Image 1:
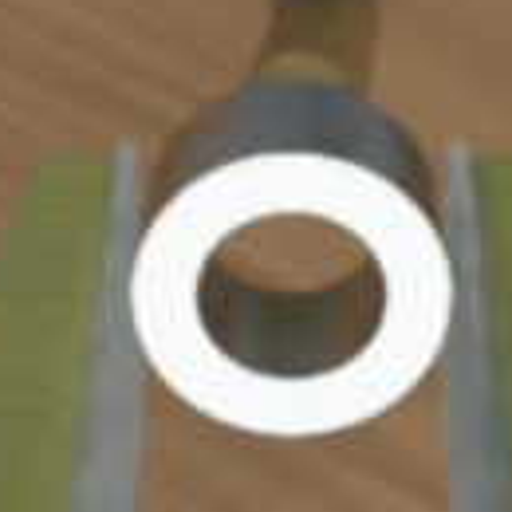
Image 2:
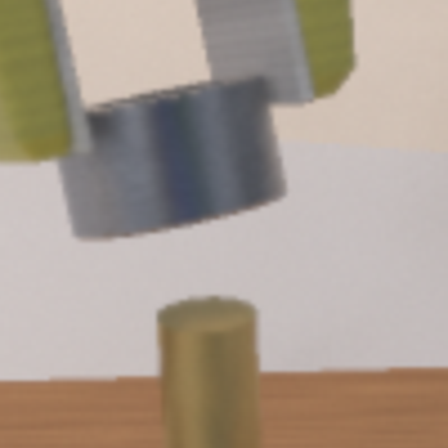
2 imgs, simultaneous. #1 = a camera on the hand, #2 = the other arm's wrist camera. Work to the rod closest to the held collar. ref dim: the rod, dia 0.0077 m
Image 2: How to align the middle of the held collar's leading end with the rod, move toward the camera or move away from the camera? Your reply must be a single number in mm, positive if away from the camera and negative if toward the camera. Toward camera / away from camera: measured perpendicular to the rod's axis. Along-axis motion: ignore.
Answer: -4

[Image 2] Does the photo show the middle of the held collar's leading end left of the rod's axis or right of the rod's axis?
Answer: left

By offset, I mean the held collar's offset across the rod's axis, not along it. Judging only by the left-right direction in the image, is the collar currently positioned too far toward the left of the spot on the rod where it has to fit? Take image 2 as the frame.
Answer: Yes

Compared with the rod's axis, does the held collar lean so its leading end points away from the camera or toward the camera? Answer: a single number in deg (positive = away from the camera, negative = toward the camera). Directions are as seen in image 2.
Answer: -11.9

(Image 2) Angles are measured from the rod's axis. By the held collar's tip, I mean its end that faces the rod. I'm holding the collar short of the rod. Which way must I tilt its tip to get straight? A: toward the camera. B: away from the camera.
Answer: B

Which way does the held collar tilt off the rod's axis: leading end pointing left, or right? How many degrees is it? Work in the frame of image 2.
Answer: 9.1 deg right
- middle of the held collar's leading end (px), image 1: (291,209)
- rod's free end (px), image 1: (299,116)
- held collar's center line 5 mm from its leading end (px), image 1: (291,253)
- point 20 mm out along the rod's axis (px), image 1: (274,200)
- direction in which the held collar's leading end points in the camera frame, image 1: [0.00, -0.31, 0.95]
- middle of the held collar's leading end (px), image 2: (182,215)
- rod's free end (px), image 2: (206,314)
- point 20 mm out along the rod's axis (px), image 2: (194,61)
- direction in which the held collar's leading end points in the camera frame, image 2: [0.19, 0.97, 0.14]
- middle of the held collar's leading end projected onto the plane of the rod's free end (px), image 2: (186,299)
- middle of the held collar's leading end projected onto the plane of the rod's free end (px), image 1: (299,179)

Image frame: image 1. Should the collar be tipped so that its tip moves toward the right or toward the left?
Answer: Its tip should move toward the right.

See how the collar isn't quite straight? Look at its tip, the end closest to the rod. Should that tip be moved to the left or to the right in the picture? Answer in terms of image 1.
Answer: Right
